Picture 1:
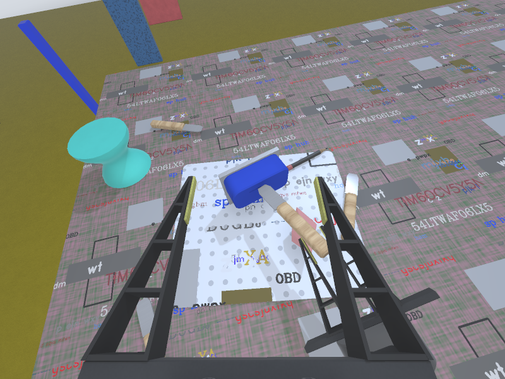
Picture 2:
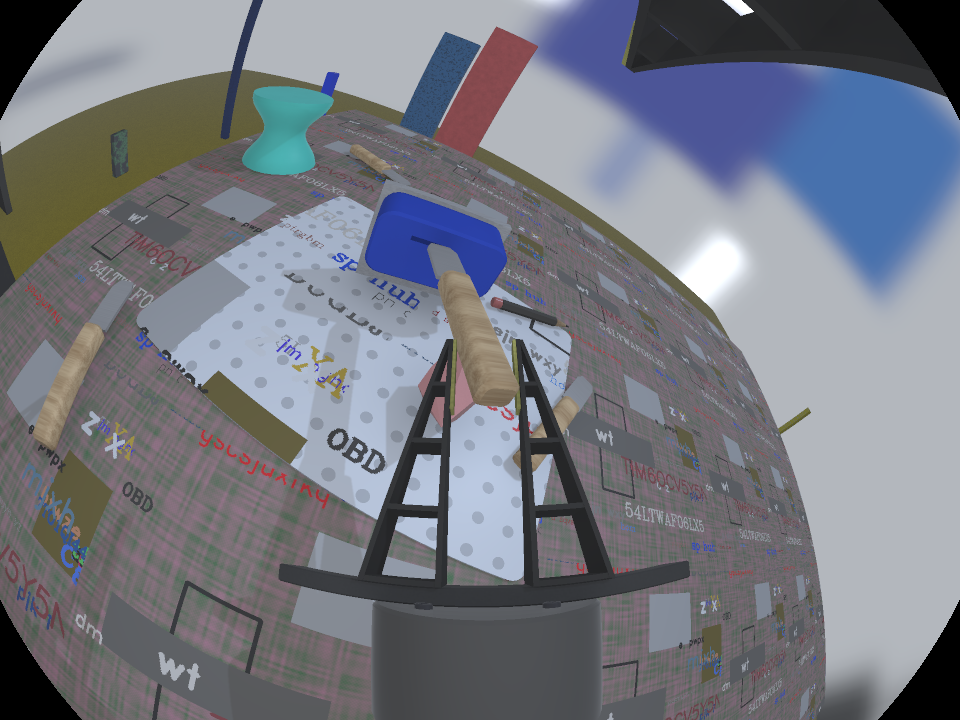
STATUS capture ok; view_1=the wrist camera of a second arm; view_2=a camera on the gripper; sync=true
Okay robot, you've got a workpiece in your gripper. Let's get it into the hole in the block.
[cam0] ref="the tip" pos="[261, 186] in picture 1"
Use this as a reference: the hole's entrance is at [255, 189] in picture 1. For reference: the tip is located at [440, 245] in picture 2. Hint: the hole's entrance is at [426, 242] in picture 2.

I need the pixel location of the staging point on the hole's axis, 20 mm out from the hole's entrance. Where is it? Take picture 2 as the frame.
[425, 259]

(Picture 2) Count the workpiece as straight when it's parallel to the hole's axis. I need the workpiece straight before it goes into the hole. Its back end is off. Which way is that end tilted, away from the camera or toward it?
Toward the camera.

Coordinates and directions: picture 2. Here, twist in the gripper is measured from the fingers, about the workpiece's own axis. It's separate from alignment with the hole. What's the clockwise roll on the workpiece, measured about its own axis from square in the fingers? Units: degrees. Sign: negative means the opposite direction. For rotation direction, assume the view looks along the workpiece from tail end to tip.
25

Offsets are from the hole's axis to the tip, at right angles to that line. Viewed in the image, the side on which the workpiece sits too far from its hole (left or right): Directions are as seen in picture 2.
Right

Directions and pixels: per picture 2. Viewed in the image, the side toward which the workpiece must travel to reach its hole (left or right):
Left

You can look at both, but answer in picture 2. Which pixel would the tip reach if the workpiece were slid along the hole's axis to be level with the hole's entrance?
[440, 244]

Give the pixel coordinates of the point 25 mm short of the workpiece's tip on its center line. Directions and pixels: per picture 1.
[272, 197]

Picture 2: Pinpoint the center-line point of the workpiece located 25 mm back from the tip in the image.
[447, 264]

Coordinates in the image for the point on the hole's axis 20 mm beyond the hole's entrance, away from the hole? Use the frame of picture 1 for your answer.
[262, 199]

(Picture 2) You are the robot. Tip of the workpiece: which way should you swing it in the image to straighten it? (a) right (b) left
a

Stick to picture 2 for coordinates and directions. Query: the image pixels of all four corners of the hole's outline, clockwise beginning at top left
[412, 235], [441, 245], [439, 249], [410, 239]

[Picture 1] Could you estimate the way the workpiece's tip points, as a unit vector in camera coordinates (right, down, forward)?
[-0.55, -0.59, 0.59]

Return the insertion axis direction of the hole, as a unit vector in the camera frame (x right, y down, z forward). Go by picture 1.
[-0.48, -0.73, 0.49]

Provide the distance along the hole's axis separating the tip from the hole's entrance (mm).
1.9

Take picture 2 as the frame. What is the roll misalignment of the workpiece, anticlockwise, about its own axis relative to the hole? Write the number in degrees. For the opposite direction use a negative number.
1

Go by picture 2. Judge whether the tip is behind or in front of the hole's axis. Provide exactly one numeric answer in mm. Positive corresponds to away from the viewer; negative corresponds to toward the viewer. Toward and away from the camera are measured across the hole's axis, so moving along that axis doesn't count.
1.5

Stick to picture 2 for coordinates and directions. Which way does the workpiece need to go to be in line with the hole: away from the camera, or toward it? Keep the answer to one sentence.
It needs to go toward the camera.

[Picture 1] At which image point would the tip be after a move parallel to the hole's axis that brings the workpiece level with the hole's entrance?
[260, 185]

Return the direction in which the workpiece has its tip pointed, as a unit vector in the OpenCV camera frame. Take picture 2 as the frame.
[-0.26, -0.70, 0.66]

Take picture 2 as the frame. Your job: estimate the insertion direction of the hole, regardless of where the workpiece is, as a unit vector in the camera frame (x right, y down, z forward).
[-0.10, -0.78, 0.62]
